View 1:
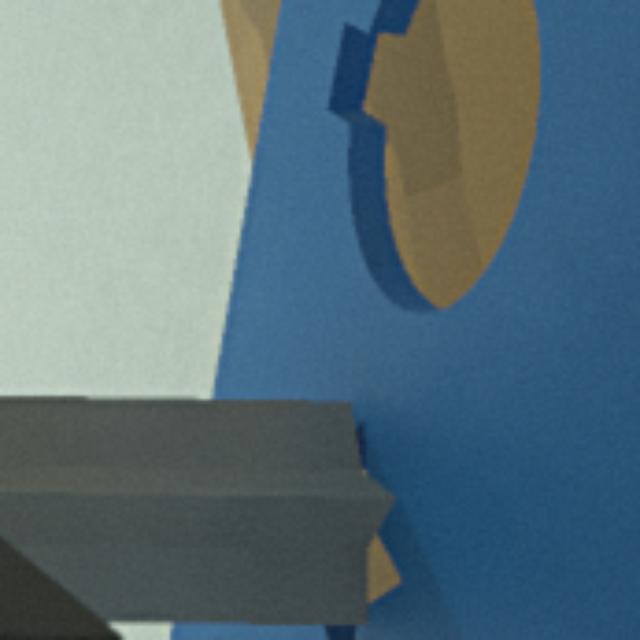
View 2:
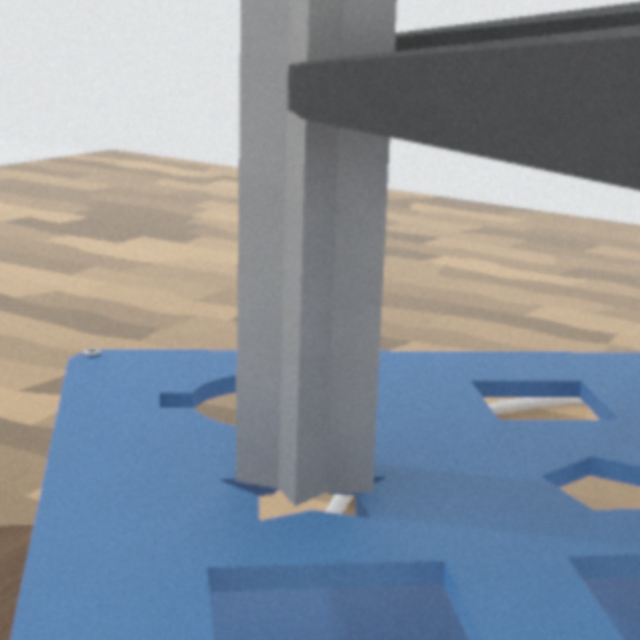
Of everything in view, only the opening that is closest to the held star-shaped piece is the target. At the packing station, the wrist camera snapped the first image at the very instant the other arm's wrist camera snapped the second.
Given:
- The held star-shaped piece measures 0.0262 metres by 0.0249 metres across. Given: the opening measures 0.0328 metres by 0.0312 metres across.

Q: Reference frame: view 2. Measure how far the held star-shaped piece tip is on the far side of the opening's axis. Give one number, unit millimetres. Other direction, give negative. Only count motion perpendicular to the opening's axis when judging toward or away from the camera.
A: 4.7
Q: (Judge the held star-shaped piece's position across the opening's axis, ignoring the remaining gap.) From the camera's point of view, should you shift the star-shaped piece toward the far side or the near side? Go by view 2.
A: The near side
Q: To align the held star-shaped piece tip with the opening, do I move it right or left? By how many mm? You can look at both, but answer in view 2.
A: 0.2 mm left
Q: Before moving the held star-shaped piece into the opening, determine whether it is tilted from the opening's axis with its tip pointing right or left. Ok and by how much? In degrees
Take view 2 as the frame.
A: 0.3° right
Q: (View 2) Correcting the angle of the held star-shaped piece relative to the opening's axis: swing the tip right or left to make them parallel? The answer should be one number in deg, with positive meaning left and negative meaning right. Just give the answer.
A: 0.3
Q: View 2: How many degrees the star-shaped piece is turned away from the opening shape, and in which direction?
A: 19.9° counterclockwise
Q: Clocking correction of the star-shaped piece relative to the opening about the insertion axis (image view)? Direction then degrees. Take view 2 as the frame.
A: CW 19.9 deg
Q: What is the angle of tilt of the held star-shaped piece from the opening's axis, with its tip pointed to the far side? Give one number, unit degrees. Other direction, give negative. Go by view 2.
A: 0.2
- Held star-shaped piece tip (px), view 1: (343, 517)
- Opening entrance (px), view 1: (335, 547)
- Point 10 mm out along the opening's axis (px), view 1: (253, 546)
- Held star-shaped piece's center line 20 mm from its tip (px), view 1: (175, 514)
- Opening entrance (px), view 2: (306, 489)
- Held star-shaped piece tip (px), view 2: (307, 478)
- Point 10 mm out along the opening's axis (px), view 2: (308, 439)
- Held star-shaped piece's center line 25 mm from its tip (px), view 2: (311, 353)
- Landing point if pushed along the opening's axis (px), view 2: (307, 479)
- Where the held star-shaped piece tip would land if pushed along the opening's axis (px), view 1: (345, 517)
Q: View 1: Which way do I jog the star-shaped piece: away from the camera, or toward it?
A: away
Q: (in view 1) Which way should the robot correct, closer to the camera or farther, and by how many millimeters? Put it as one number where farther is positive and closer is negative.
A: +2.9 mm
